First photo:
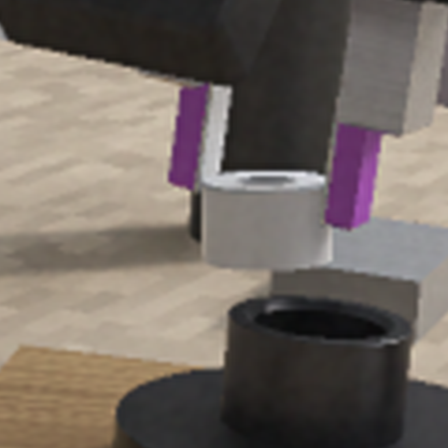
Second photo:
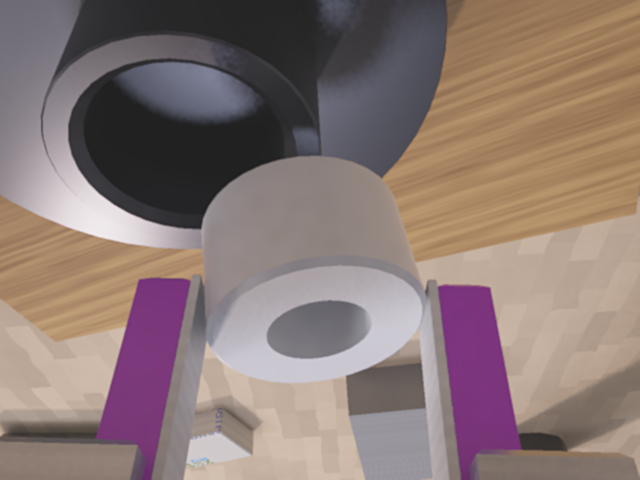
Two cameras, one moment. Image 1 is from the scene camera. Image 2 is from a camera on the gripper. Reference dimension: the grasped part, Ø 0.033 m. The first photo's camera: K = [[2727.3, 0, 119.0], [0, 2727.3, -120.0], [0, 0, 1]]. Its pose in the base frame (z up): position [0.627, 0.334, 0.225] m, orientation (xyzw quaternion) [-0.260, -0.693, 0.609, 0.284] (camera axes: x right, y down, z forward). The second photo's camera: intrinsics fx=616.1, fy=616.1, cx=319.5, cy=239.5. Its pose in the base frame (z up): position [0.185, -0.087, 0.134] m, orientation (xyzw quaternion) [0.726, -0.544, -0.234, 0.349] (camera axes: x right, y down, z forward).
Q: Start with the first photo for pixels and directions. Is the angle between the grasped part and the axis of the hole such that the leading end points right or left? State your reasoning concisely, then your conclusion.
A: Leading end at x=267, y=259
20 mm back along its center line: x=265, y=180
If it were straight, that would be at x=274, y=181
The difference has a component of 8.4 px left
At about 3.96 px/mm, that's 8.4 / 3.96 = 2.1 mm
Its tail end leans asin(2.1 / 20) = 6° that way, so its leading end points right
Answer: Right
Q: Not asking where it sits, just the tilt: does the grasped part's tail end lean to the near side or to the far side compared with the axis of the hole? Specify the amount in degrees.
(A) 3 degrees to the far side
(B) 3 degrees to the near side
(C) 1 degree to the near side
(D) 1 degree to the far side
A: A
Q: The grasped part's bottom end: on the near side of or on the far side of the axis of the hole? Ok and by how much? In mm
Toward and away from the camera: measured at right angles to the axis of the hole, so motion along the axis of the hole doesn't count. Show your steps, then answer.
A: The first photo: leading end at x=267, y=259, hole at x=320, y=318
The second photo: leading end at x=301, y=230, hole at x=185, y=155
Let g be the gap along the axis, d the offset away from the first photo's camera, and s the offset to the right in the first photo
s ≈ -14.5 mm
In the first photo it looks 13.6 mm out along the axis: 0.97 g + 0.25 d = 13.6
In the second photo it looks 20.6 mm across the axis (right is positive): 0.62 d - 0.78 s = 20.6
Solving: g = 10.2 mm, d = 15.0 mm
Answer: Far side, 15.0 mm
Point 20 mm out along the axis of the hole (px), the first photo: x=327, y=239
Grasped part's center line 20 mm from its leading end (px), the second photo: x=319, y=330
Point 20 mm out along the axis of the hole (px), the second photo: x=171, y=246
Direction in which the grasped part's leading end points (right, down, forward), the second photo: [-0.15, -0.75, 0.64]
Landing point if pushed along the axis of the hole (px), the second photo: x=300, y=186
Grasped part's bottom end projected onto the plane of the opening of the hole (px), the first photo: x=264, y=298
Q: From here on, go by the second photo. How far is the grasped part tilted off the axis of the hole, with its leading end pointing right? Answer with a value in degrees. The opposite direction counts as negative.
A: -7
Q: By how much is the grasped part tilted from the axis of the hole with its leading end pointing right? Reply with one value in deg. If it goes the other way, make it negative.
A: -7
